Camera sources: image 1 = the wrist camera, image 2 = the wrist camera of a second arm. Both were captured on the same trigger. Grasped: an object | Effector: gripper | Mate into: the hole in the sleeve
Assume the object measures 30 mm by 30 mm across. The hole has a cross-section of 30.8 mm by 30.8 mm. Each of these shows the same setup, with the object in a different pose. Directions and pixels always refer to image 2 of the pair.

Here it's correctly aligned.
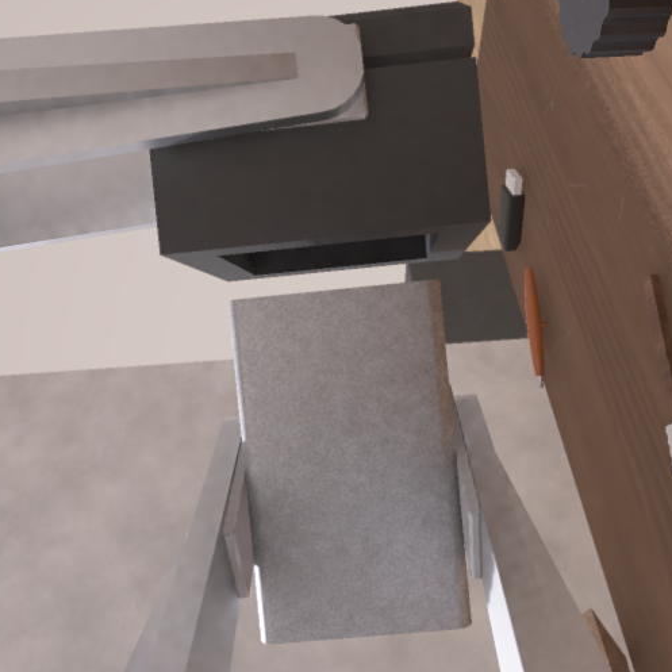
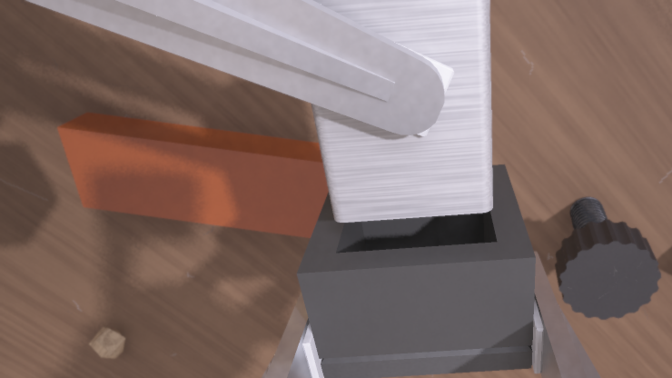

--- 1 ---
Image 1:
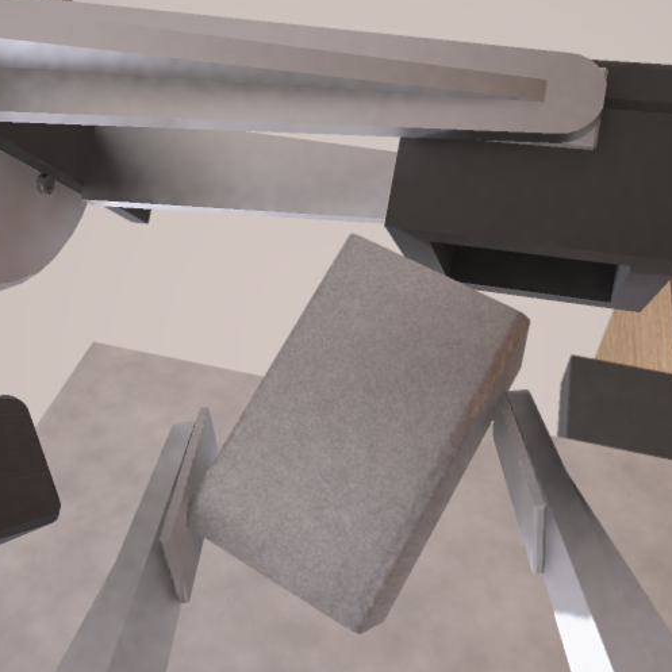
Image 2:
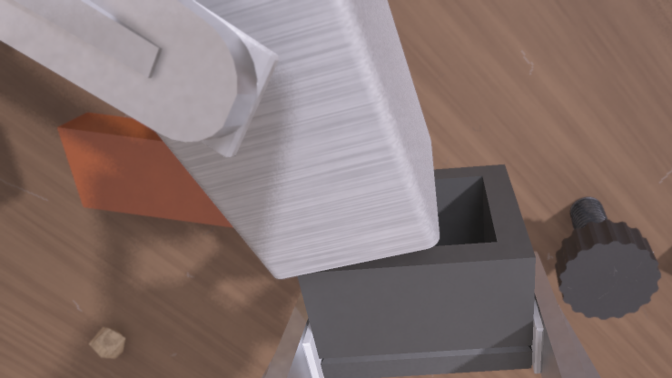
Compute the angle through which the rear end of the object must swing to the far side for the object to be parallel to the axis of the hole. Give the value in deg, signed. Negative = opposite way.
17
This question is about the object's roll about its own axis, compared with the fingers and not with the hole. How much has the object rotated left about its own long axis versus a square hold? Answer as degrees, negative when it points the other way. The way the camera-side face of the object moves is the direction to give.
-6
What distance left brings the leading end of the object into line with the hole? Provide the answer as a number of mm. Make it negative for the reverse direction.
-11.8
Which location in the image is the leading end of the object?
(356, 201)

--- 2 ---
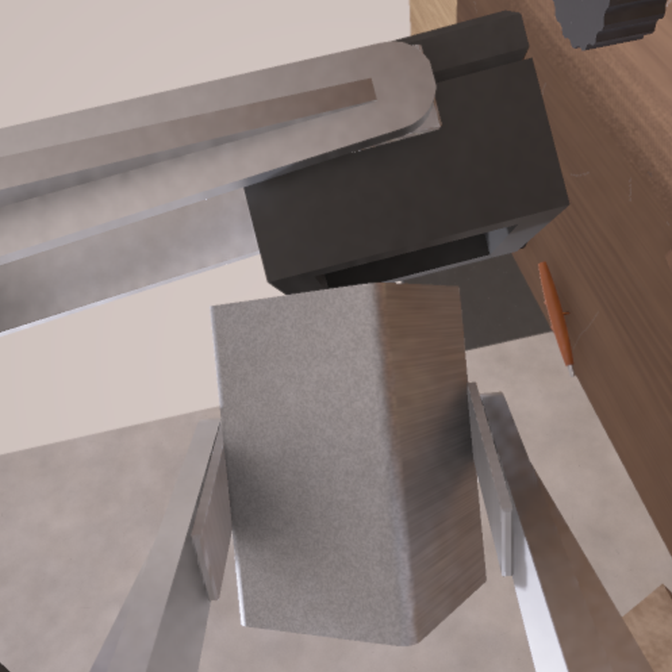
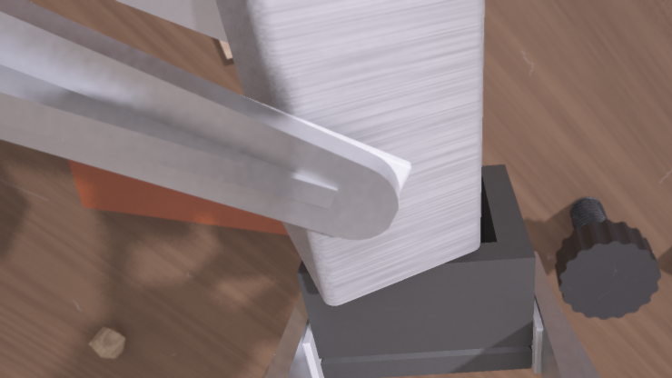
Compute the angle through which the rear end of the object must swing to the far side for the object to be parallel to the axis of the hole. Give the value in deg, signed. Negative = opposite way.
9
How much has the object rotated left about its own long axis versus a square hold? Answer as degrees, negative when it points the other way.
-28
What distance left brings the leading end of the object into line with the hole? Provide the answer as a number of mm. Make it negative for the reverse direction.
-8.8
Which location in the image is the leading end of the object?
(376, 230)

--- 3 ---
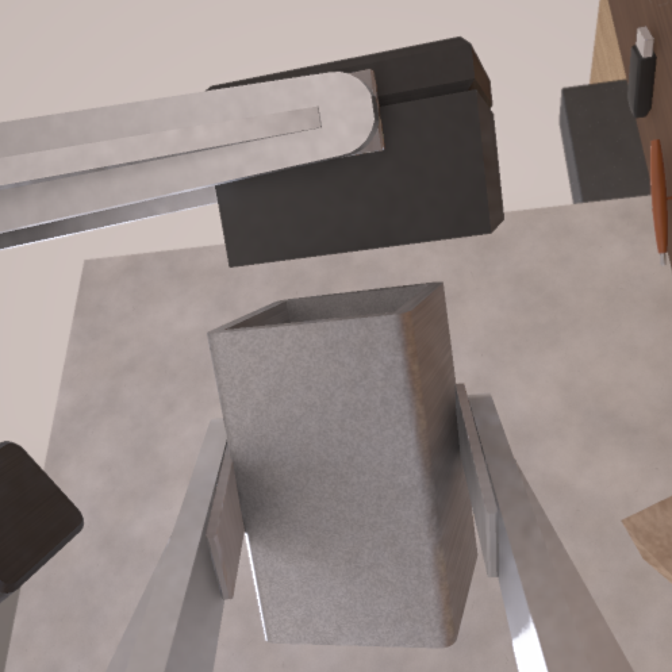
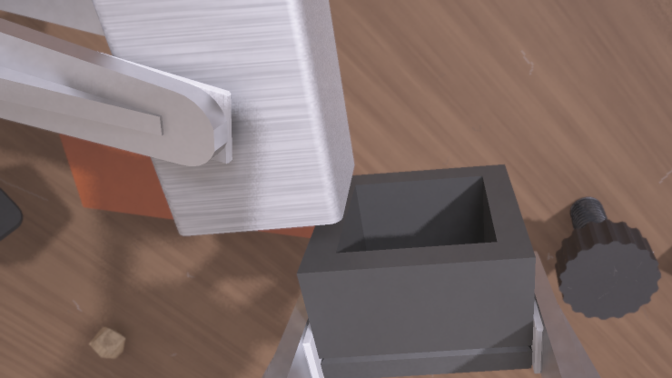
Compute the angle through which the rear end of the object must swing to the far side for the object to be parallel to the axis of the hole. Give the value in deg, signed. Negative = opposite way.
0
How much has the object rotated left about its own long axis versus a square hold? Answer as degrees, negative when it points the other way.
-15
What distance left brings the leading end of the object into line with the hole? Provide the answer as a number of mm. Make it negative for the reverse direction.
-28.3
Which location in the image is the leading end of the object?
(276, 194)
